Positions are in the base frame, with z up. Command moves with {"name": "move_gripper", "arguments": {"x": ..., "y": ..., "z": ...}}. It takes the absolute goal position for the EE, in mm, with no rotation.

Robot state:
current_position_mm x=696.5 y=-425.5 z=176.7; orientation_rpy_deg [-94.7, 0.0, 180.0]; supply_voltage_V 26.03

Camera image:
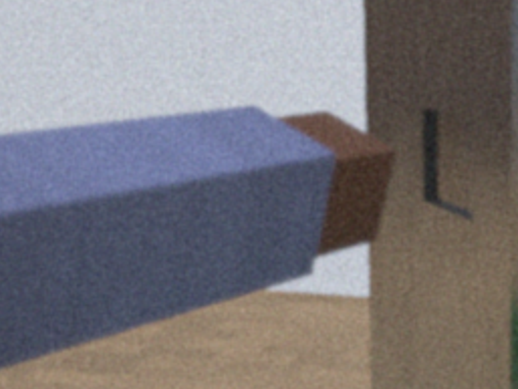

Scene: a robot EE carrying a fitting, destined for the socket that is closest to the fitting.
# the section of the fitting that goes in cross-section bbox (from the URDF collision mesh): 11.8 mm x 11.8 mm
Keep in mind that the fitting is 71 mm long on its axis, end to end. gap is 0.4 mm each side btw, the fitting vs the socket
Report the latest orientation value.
[-94.7, 0.0, 180.0]

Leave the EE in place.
{"name": "move_gripper", "arguments": {"x": 696.5, "y": -425.5, "z": 176.7}}
